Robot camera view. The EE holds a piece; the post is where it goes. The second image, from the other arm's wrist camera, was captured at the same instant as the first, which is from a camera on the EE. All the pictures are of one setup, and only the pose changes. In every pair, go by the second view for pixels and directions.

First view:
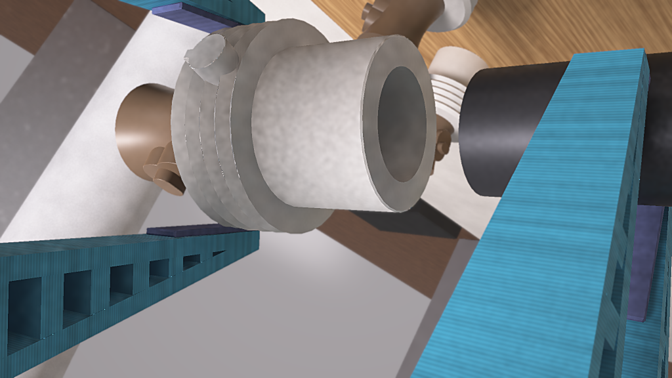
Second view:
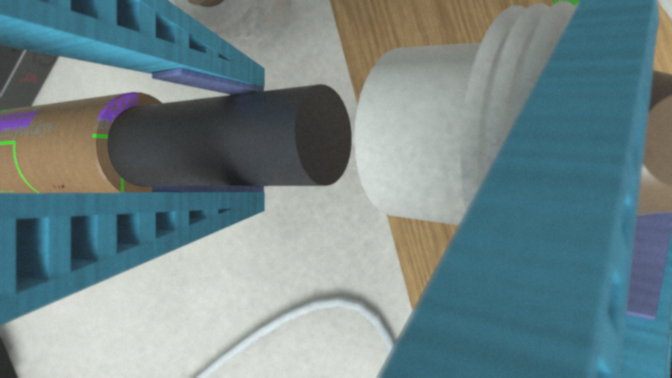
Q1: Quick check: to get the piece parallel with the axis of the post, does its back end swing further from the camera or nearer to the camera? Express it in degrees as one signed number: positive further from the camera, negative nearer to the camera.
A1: 5
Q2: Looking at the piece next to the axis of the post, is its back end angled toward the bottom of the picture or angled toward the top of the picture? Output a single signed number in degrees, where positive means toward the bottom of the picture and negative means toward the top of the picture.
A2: 5
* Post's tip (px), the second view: (325, 135)

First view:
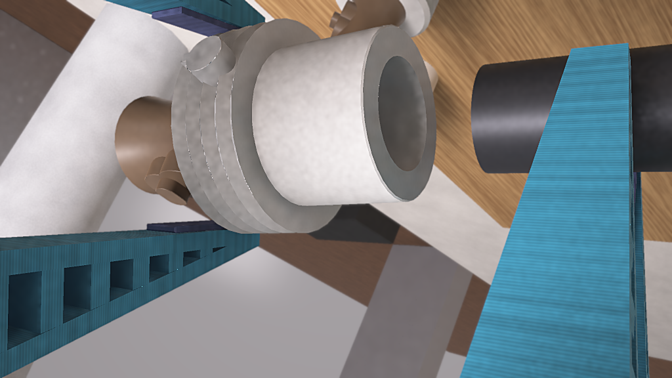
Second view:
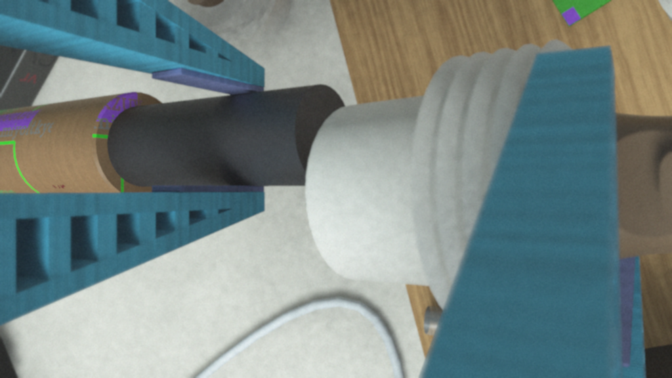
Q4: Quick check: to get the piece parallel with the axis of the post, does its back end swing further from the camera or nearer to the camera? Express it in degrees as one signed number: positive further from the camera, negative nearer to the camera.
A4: 3
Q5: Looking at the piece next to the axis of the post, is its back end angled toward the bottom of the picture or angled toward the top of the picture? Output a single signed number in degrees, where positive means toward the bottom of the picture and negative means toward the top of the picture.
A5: -2
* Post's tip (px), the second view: (325, 135)
